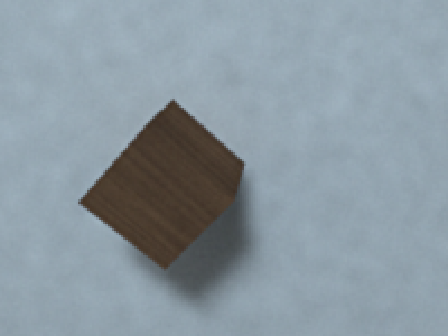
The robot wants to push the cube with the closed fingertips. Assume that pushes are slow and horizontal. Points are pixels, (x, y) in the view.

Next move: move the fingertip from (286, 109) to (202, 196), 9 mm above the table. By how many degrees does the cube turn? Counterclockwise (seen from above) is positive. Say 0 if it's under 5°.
-46
